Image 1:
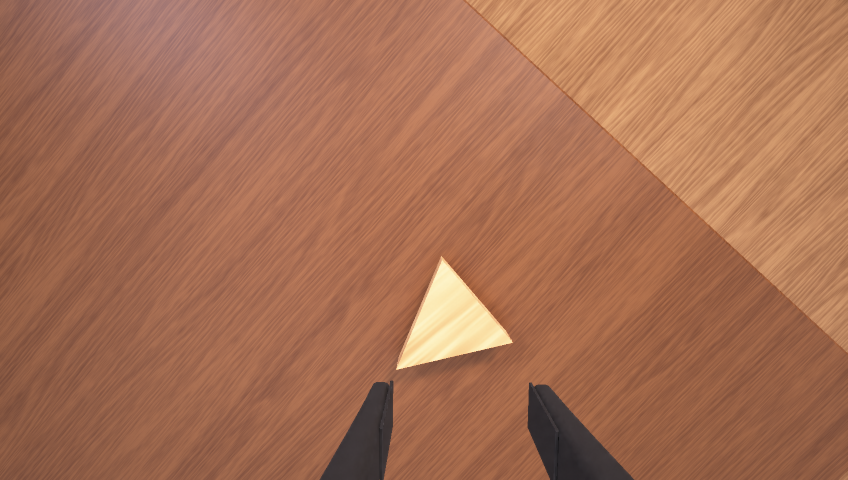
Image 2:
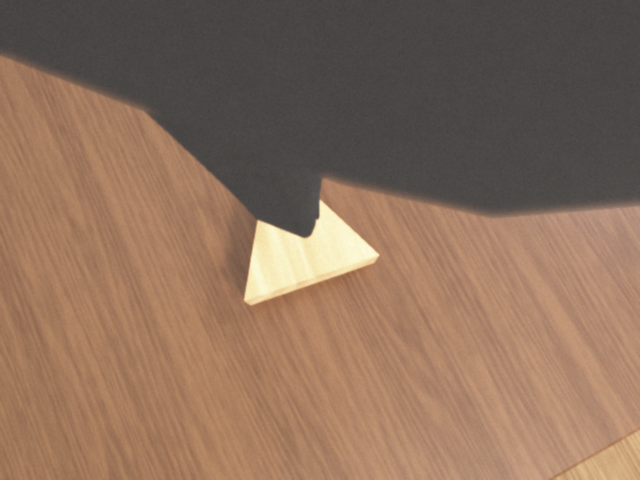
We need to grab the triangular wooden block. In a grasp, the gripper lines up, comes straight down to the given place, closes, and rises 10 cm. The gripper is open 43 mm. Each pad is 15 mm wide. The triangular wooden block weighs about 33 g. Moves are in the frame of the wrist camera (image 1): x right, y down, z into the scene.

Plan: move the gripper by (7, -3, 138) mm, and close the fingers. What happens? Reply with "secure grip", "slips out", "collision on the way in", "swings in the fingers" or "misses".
collision on the way in

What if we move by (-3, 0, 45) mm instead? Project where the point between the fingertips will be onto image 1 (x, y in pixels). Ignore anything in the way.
(444, 361)

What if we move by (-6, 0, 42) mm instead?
(437, 364)

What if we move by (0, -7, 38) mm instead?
(452, 350)

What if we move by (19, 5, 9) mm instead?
(514, 408)

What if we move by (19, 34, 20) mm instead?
(506, 474)

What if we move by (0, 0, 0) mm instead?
(460, 403)
